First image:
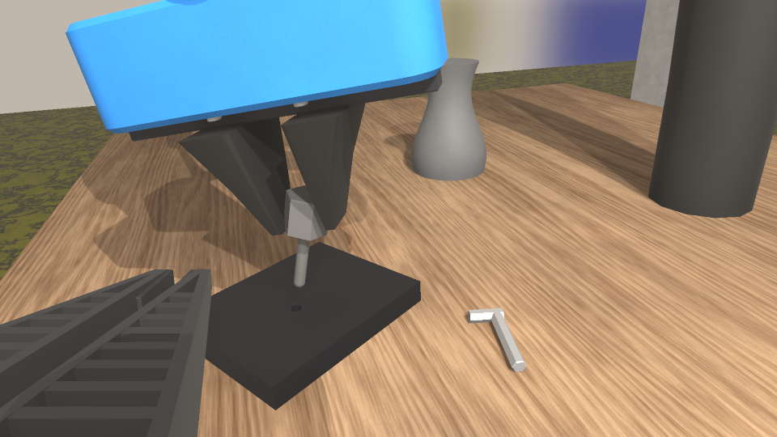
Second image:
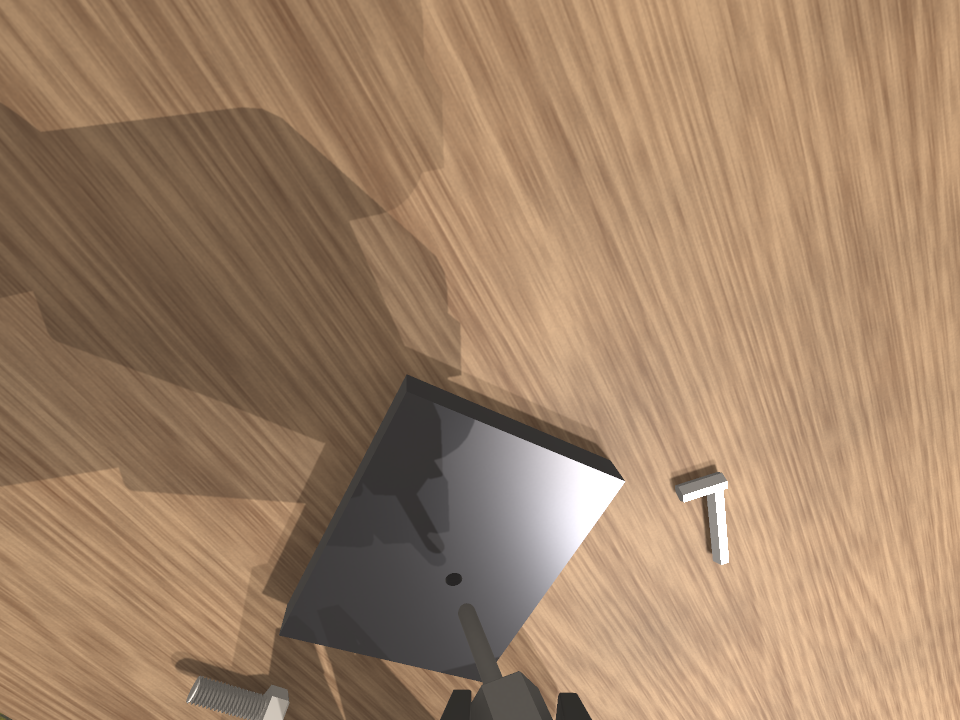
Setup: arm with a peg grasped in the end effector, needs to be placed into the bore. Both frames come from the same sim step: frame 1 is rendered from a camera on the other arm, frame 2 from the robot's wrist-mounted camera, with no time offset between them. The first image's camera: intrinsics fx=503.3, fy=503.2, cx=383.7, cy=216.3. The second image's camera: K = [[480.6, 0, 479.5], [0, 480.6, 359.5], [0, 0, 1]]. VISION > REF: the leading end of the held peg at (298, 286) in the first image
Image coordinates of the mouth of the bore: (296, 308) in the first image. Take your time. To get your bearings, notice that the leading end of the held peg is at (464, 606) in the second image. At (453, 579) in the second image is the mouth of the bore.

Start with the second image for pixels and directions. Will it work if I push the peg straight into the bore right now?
No. Swing the peg's back end 11° to the left, pivoting on its tip. Move the peg 2.1 mm to the left and 0.9 mm away from the viewer. Then slide it straight in.

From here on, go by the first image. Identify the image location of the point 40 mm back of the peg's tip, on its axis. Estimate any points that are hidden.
(307, 205)

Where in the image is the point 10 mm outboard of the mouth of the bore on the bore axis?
(294, 289)

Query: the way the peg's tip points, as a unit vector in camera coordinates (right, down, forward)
[-0.16, 0.89, 0.43]

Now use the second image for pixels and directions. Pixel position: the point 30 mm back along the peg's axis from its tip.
(503, 707)

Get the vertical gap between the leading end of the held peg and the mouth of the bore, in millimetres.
11.2 mm

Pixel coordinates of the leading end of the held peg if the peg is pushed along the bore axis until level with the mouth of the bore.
(460, 576)

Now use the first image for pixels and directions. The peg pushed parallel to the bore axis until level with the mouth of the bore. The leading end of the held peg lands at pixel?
(301, 307)

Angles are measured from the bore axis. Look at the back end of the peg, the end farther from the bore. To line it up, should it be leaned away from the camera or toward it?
Away

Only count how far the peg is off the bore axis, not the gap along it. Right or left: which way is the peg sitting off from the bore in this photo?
right

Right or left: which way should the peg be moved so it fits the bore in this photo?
left
